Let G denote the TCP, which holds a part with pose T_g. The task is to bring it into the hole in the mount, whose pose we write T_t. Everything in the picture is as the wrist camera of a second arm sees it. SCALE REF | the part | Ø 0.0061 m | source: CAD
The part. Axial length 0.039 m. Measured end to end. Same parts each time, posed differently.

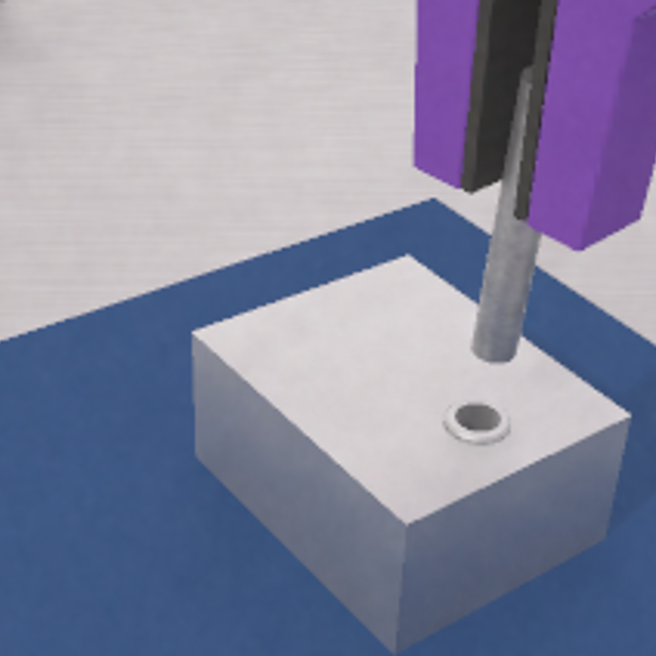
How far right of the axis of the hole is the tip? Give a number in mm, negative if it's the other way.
1.0
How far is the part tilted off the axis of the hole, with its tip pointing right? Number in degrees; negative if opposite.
-3.1
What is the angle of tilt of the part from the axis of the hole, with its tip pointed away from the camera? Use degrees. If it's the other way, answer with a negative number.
2.0
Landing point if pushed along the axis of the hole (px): (484, 422)
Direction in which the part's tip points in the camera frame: [-0.13, 0.76, 0.64]

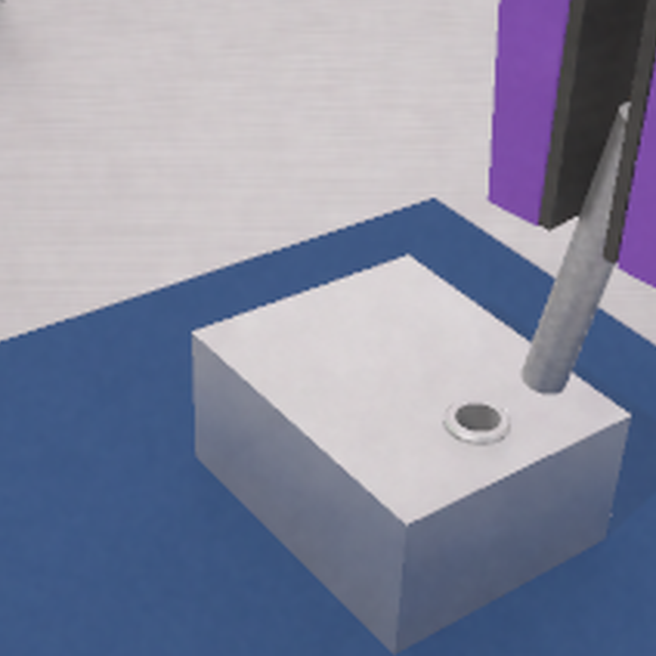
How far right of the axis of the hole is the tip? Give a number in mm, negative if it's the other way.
7.9
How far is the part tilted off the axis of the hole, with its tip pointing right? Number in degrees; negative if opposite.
-9.6
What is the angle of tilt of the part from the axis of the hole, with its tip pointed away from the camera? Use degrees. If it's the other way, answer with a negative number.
3.0
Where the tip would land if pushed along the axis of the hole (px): (531, 451)
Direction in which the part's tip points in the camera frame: [-0.24, 0.72, 0.65]

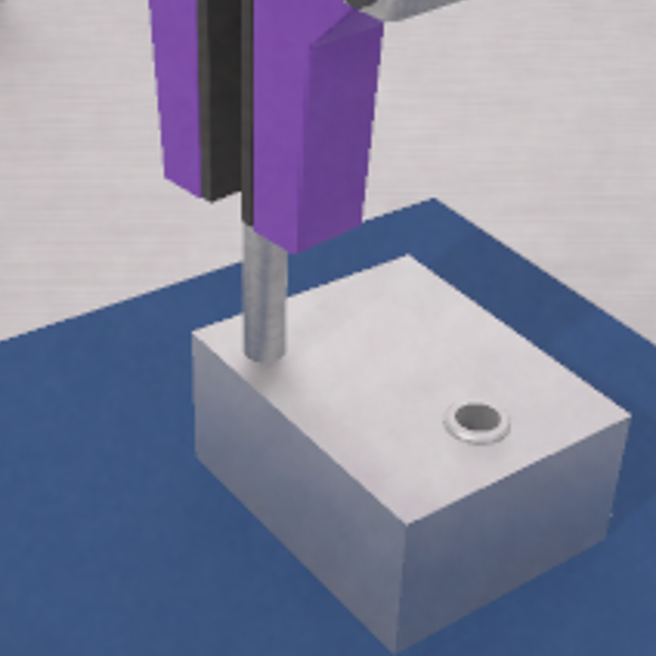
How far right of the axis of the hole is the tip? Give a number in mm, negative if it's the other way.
-30.6
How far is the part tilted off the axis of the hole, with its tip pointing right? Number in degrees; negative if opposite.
0.1
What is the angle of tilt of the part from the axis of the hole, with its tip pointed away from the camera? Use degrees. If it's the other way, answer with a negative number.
-0.1
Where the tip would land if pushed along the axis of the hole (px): (264, 354)
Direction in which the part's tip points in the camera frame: [-0.08, 0.79, 0.61]

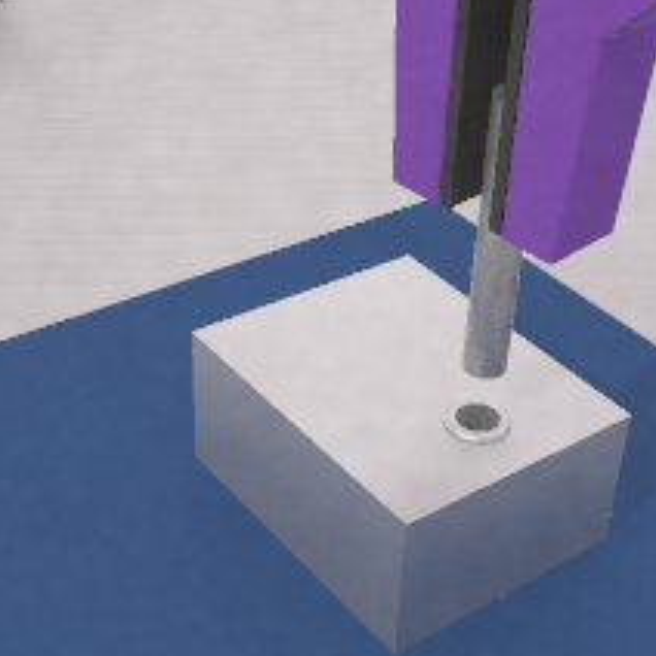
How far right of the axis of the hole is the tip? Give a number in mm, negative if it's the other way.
0.0
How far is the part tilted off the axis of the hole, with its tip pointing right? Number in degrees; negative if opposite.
0.0
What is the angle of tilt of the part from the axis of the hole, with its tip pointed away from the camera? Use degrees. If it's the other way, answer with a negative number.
0.0
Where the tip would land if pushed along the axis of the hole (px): (477, 417)
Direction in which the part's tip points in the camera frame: [-0.08, 0.79, 0.61]
